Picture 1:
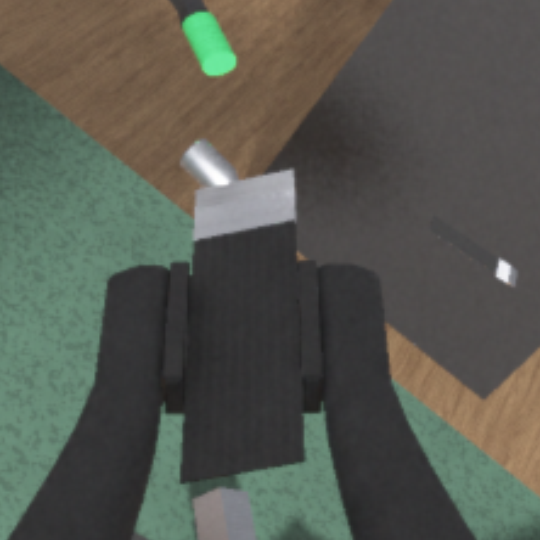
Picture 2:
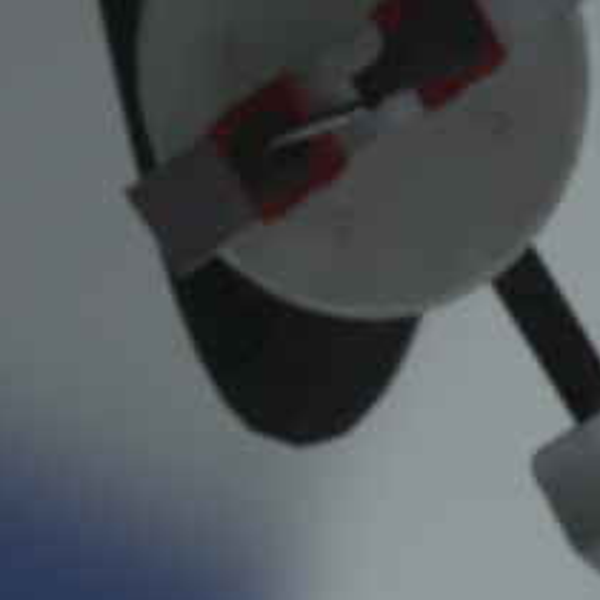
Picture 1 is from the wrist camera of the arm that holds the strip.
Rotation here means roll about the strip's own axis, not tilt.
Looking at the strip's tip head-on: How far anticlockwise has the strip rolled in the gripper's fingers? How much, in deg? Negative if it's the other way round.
-14
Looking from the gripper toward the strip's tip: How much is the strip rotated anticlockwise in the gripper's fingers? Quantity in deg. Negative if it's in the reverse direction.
14
